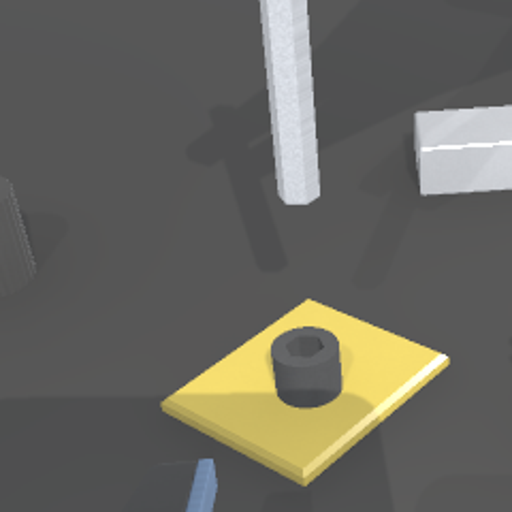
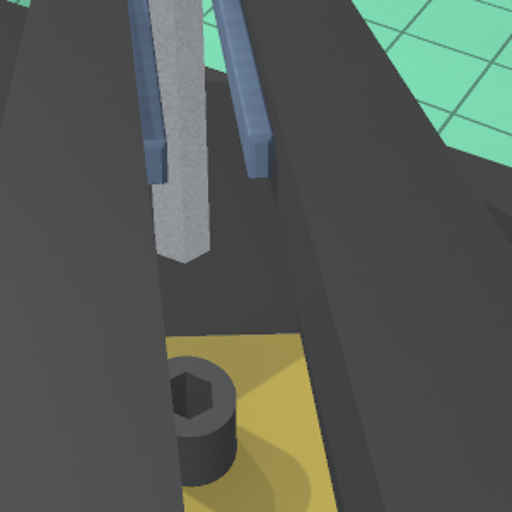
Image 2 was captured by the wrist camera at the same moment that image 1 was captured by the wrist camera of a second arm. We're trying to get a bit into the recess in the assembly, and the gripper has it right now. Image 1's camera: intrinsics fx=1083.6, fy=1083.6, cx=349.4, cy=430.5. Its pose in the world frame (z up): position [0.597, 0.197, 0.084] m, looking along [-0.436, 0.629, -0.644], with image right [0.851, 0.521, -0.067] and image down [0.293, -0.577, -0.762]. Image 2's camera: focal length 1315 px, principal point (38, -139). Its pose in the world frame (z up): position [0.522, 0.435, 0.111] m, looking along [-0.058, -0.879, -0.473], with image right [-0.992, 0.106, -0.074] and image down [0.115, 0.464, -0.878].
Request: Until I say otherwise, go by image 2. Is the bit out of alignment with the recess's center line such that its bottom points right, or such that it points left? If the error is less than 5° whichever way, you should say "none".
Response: none

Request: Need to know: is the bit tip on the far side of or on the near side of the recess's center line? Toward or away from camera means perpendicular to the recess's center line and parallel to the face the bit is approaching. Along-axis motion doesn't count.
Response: near side

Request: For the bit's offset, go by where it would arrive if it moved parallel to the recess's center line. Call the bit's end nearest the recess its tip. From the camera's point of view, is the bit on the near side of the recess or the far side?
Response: The near side.

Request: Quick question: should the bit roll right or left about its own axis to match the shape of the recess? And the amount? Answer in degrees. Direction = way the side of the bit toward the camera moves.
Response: left, 2°

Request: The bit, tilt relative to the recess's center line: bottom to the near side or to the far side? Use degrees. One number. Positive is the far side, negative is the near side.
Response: 1

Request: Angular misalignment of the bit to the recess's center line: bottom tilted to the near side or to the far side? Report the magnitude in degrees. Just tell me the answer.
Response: far side, 1°
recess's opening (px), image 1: (304, 346)
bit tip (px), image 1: (299, 197)
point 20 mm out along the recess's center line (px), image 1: (293, 248)
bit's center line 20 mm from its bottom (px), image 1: (289, 77)
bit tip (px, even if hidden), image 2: (182, 243)
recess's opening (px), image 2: (187, 395)
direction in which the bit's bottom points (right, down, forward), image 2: [0.09, 0.87, 0.49]
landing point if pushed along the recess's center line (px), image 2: (187, 412)
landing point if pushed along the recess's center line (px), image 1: (314, 339)
